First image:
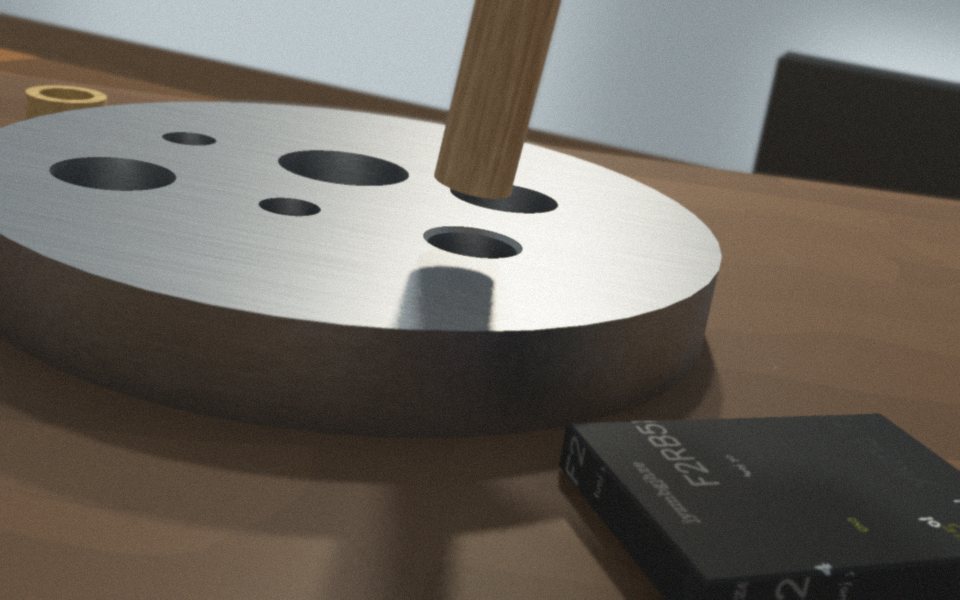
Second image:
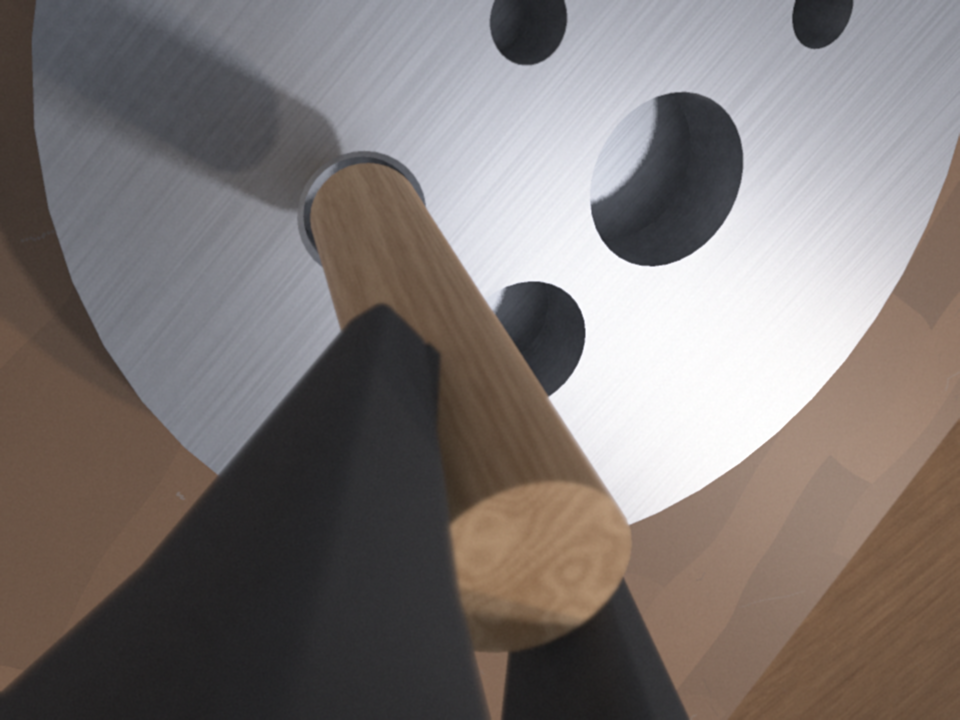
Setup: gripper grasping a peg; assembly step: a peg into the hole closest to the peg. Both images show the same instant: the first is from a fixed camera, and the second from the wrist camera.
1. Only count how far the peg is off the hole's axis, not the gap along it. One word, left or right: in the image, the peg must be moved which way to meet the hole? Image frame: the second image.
right
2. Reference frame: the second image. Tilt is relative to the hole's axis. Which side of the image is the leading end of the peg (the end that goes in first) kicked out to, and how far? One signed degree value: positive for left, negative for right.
-5°
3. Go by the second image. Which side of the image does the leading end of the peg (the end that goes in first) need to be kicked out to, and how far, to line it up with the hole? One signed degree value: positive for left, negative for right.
5°
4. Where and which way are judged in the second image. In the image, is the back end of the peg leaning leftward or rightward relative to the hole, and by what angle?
Leftward, 5°
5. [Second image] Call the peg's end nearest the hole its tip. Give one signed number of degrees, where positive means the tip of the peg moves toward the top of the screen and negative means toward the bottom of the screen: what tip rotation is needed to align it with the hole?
-4
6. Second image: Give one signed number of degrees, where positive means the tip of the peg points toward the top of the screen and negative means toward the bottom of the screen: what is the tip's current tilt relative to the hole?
4
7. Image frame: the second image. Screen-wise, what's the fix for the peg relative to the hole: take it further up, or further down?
Take it further down on the screen.
